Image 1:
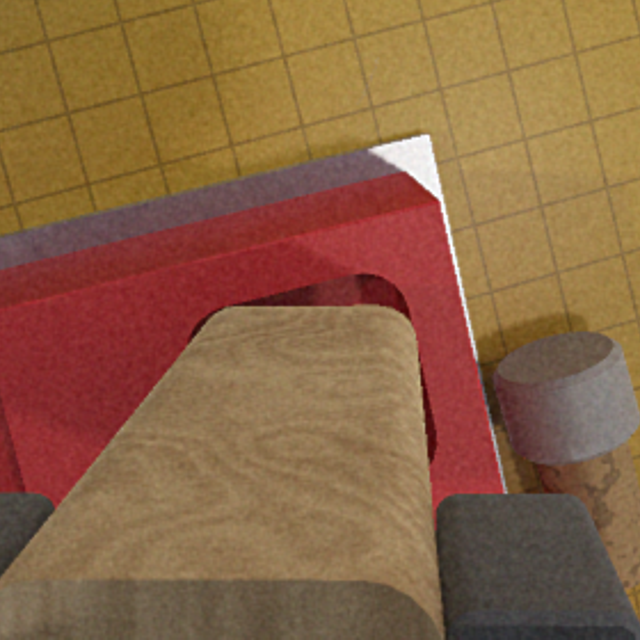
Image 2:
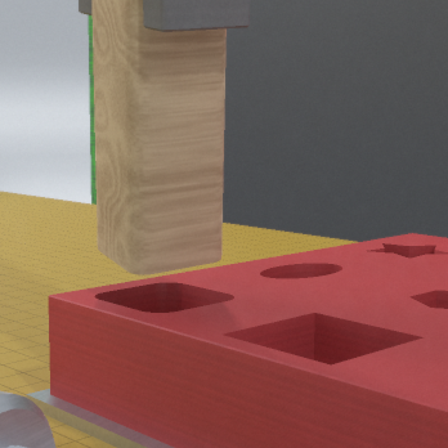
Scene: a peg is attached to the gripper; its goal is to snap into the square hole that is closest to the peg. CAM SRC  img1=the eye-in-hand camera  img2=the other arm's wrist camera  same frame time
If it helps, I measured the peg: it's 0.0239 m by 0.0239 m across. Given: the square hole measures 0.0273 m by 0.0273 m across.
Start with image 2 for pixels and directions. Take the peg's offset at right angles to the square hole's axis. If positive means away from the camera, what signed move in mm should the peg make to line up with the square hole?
+2.3 mm

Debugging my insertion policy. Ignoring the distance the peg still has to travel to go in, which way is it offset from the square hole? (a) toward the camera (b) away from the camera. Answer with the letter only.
a
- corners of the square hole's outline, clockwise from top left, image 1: [174, 319], [398, 262], [446, 475], [227, 535]
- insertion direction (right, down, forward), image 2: [0.00, 0.99, 0.15]
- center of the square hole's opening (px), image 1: [313, 399]

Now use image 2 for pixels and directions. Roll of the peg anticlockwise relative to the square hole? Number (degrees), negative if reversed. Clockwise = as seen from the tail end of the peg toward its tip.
-13

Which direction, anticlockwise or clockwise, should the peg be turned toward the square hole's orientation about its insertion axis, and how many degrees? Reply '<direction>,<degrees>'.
anticlockwise,13
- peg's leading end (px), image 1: [308, 414]
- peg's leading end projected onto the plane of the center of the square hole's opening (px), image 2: [159, 298]
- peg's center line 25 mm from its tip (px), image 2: [158, 149]
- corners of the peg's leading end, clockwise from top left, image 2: [91, 245], [179, 231], [228, 260], [135, 277]
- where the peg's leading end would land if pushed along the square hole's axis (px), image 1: [301, 381]

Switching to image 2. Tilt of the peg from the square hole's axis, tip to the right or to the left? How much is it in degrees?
0°
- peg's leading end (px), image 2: [158, 252]
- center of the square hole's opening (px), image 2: [164, 296]

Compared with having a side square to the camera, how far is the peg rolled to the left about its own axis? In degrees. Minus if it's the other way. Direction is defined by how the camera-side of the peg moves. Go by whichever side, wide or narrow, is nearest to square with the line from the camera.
-27
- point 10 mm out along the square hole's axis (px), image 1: [321, 429]
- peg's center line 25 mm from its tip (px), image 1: [288, 493]
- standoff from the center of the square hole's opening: 11.1 mm

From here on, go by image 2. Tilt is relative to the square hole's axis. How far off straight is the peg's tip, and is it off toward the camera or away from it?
10°, away from the camera

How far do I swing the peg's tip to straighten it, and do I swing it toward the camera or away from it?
10°, toward the camera

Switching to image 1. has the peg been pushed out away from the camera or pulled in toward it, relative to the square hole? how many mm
pulled in toward the camera, 2.4 mm

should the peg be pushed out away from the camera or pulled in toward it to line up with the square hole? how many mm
pushed out away from the camera, 2.4 mm
